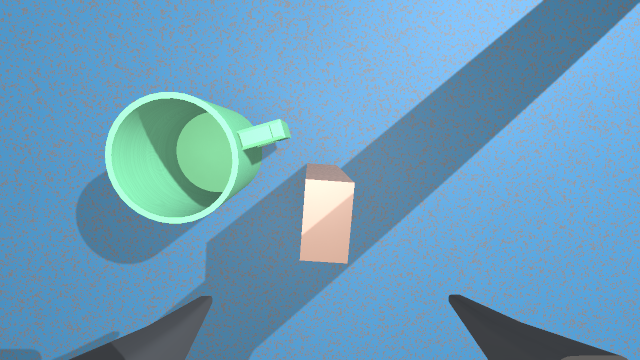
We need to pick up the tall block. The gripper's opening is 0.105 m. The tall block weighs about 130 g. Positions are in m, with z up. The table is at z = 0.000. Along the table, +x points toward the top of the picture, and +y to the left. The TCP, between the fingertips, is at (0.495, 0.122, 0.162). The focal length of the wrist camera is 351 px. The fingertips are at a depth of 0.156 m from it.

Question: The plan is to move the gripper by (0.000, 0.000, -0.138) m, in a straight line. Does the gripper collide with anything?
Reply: Yes.
